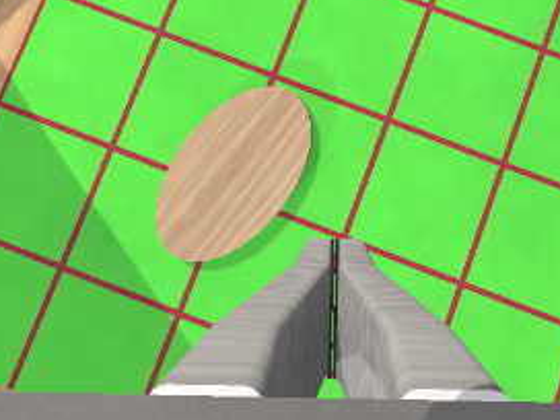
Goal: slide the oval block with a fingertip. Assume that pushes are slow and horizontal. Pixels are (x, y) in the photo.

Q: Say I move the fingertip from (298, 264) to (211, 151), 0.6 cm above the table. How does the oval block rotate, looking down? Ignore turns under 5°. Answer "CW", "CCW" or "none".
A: CW
